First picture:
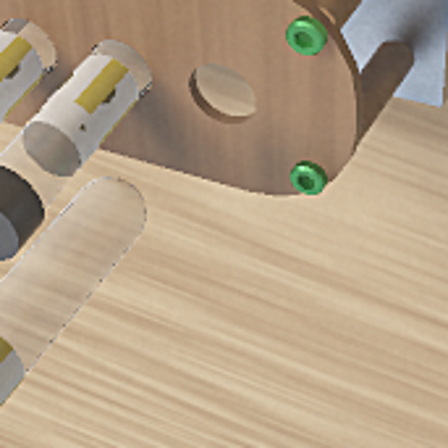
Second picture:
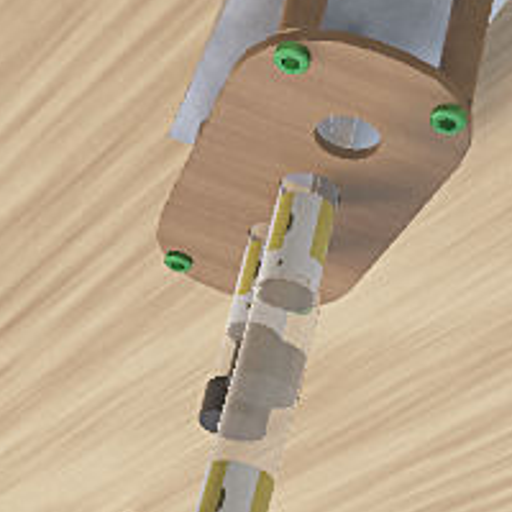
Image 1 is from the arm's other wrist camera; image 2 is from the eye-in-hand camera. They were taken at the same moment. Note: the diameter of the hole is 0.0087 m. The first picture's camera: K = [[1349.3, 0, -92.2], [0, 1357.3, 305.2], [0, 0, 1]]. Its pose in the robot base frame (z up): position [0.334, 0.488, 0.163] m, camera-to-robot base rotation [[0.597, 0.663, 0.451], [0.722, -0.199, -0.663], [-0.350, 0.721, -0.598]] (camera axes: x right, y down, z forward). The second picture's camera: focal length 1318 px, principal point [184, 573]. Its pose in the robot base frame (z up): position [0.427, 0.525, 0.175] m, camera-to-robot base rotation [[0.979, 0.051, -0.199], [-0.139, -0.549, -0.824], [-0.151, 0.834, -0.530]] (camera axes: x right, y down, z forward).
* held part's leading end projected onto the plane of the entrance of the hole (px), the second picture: [329, 131]
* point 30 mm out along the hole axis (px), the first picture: [90, 259]
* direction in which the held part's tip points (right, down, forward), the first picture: [0.59, -0.64, 0.49]
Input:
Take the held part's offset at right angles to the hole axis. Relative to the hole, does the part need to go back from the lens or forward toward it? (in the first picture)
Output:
Back from the lens, 2.1 mm.
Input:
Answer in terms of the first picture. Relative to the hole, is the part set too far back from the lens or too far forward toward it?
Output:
Too far forward toward the lens, 2.1 mm.
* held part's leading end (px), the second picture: [294, 277]
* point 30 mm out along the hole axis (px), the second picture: [298, 346]
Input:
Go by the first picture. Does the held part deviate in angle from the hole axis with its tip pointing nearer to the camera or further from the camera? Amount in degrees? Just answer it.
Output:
1° further
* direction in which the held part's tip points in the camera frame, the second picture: [0.26, -0.92, 0.29]
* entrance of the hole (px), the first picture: [222, 94]
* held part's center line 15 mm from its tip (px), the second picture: [265, 385]
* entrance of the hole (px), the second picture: [347, 138]
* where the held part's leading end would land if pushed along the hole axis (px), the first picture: [220, 77]
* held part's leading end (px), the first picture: [128, 192]
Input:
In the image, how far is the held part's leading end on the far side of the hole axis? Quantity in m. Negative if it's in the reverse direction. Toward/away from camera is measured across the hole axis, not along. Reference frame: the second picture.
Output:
-0.0006
